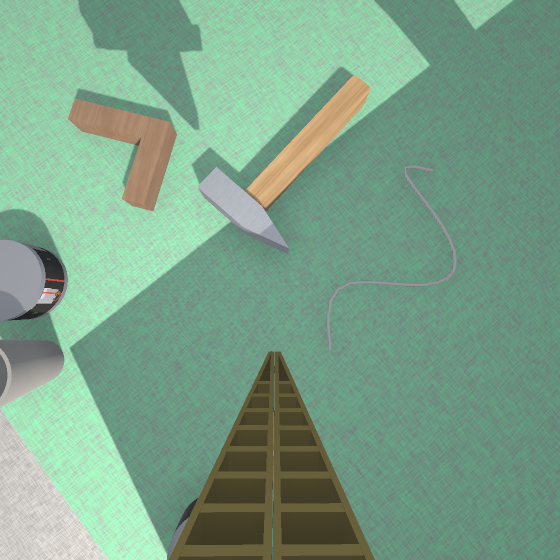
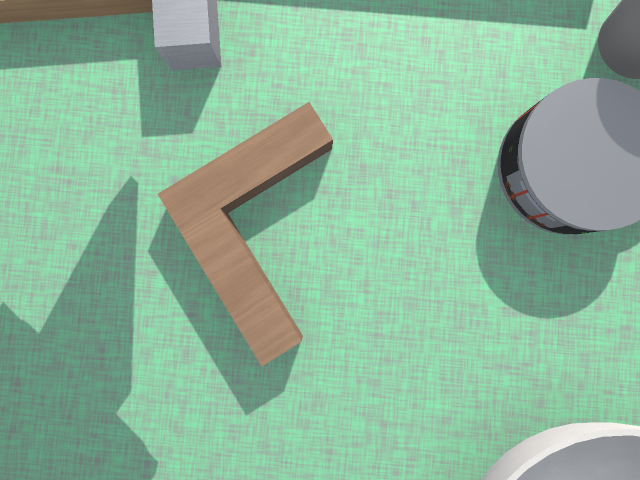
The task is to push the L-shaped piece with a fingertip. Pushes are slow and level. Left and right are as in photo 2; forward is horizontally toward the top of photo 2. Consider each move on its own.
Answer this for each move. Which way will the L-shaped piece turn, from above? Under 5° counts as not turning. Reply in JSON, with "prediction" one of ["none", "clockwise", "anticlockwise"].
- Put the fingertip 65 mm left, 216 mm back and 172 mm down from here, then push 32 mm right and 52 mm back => {"prediction": "none"}
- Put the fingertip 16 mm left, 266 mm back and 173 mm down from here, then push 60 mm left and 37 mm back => {"prediction": "none"}
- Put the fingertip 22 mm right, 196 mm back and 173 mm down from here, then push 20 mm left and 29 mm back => {"prediction": "none"}
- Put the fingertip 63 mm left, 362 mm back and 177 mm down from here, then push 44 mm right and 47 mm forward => {"prediction": "anticlockwise"}
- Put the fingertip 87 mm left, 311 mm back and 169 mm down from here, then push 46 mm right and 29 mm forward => {"prediction": "none"}
